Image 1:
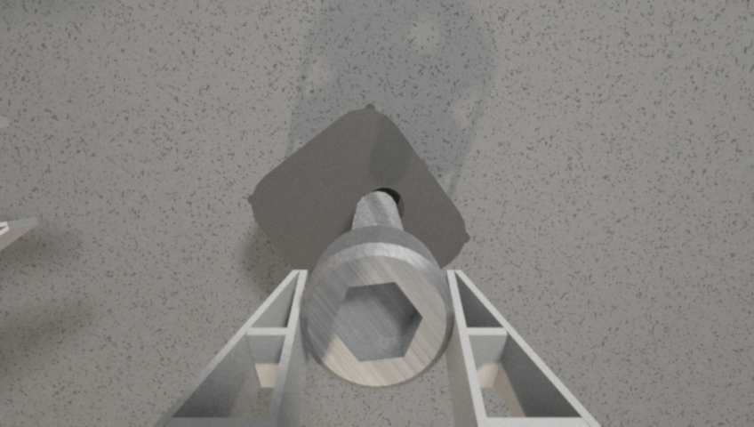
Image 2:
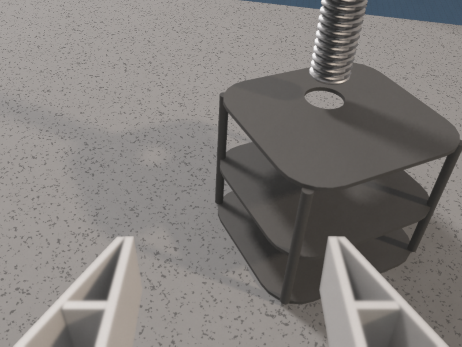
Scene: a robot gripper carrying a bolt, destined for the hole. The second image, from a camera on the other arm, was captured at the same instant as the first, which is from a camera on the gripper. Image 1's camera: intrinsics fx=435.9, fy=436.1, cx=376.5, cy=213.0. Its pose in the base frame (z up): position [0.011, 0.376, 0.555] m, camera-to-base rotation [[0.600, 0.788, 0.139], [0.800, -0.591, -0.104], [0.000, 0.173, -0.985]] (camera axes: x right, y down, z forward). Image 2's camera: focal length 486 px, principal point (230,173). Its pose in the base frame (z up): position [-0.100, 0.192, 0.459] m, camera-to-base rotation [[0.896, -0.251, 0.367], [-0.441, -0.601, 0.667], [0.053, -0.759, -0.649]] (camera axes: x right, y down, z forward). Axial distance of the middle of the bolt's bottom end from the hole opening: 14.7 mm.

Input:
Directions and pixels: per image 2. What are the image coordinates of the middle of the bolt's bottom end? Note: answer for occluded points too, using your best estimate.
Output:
(329,75)

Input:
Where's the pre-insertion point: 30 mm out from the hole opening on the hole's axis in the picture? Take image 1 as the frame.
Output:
(385,217)

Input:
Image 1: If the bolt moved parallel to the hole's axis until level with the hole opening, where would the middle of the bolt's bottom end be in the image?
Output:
(376,206)

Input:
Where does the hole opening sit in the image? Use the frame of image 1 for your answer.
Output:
(384,207)

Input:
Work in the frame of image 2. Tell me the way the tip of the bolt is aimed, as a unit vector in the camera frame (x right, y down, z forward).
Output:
[-0.05, 0.76, 0.65]

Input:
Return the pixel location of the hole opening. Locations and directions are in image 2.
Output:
(324,97)

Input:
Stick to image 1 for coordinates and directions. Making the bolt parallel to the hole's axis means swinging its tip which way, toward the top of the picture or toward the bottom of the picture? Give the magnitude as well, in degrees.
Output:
0 deg

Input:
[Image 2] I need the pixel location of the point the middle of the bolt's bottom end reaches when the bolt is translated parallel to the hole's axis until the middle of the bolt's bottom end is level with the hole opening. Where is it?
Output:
(323,101)

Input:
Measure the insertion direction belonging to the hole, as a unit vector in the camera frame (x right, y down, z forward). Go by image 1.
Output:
[0.00, -0.17, 0.98]

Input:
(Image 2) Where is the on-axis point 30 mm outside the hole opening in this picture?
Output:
(336,41)

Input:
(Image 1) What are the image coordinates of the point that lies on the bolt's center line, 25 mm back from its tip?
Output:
(376,221)

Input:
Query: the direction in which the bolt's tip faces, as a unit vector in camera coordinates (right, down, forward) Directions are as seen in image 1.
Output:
[0.00, -0.17, 0.98]

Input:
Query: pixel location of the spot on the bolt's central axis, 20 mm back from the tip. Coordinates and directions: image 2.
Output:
(337,35)

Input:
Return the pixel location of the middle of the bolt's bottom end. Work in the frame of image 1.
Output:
(376,211)

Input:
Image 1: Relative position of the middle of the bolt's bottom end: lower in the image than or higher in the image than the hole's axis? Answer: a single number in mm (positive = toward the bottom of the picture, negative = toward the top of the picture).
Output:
-0.4
